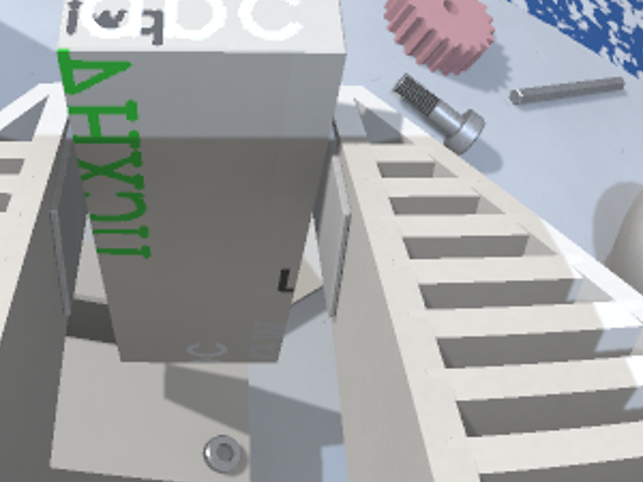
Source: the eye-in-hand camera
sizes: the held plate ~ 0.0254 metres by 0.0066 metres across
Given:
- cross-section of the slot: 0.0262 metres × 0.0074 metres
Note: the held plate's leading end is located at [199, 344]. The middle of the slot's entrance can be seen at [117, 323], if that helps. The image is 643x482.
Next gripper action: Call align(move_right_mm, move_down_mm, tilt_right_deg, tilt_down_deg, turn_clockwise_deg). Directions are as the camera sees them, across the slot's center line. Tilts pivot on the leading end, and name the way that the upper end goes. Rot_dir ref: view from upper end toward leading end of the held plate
align(-10.5, -7.2, 21, 0, 0)
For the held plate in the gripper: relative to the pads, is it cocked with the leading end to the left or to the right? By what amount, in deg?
0.0 degrees
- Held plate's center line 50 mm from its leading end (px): [200, 184]
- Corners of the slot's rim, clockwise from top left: [46, 291], [186, 316], [186, 353], [42, 330]
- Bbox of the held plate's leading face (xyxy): [120, 325, 277, 363]
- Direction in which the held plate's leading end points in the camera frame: [-0.02, 0.59, 0.81]
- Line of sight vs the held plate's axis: 21.3 degrees
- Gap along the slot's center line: 13.1 mm
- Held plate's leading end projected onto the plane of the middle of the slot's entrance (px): [172, 369]
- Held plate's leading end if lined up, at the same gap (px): [139, 295]
